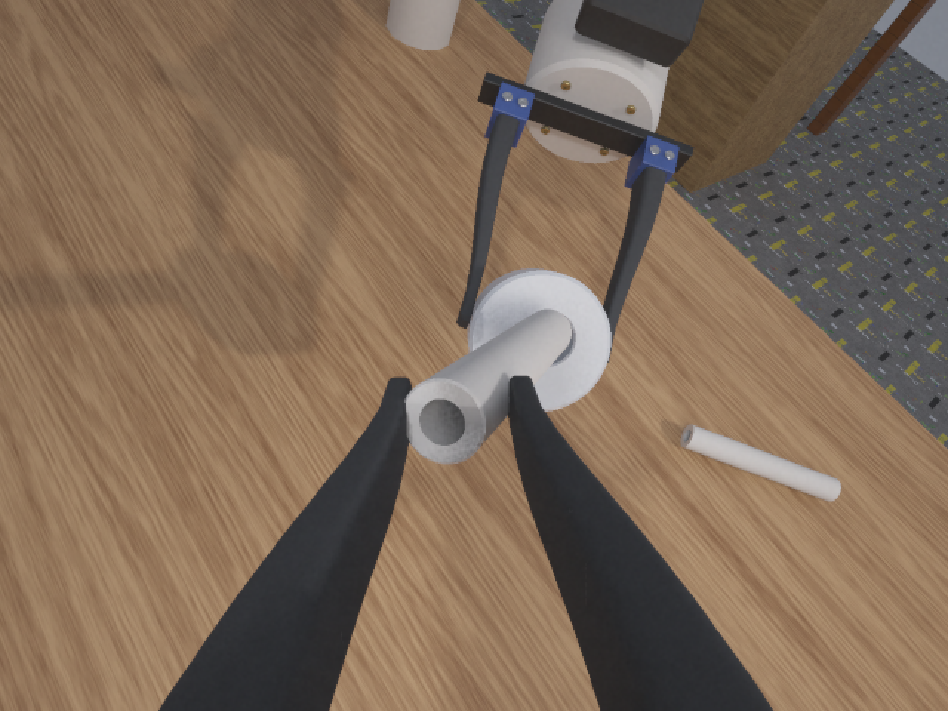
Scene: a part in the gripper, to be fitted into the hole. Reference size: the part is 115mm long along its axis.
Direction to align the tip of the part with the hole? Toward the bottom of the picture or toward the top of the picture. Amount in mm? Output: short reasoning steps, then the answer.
Leading end at (547, 332), hole at (547, 338)
Gap along the axis ≈ 23.1 mm
Pushed straight in, it lands at (539, 324)
Its miss has a component of 13.9 px toward the top of the picture
Scale that way ≈ 2.44 px/mm
Offset = 13.9 / 2.44 = 5.7 mm
=> 5.7 mm down
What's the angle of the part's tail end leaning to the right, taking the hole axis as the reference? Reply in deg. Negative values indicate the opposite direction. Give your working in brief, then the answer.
Leading end at (547, 332)
50 mm back along its center line: (517, 358)
If it were straight, that would be at (572, 355)
The difference has a component of 53.8 px to the left
At about 3.42 px/mm, that's 53.8 / 3.42 = 15.7 mm
Its tail end leans asin(15.7 / 50) = 18° that way, so its leading end points to the right
=> -18
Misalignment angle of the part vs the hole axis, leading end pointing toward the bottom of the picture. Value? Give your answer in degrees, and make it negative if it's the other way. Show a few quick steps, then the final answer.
Leading end at (547, 332)
50 mm back along its center line: (517, 358)
If it were straight, that would be at (572, 355)
The difference has a component of 4.2 px toward the bottom of the picture
At about 3.38 px/mm, that's 4.2 / 3.38 = 1.2 mm
Its tail end leans asin(1.2 / 50) = 1° that way, so its leading end points toward the top of the picture
=> -1
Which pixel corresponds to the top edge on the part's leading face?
(548, 308)
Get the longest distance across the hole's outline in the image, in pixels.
55
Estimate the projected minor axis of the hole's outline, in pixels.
53
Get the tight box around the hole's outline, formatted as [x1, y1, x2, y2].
[520, 311, 574, 365]
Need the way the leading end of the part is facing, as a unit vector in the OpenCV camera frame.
[0.29, -0.19, 0.94]
